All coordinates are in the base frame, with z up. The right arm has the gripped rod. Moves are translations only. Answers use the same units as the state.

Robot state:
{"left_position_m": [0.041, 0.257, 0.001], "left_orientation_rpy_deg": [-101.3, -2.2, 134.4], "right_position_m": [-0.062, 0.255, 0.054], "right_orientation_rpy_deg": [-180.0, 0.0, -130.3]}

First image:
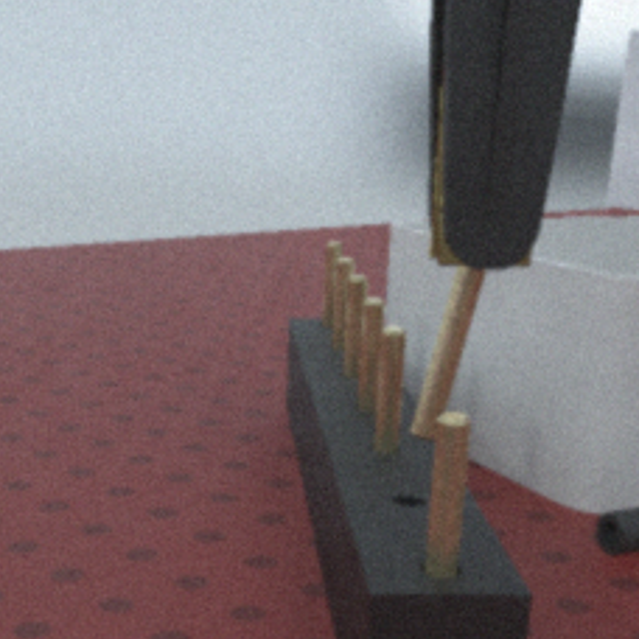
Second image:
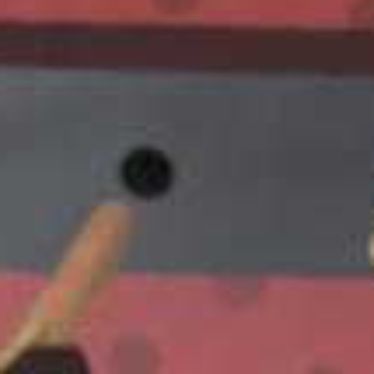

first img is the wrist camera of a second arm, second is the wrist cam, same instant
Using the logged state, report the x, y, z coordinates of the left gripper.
[0.041, 0.257, 0.001]

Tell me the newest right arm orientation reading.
[-180.0, 0.0, -130.3]
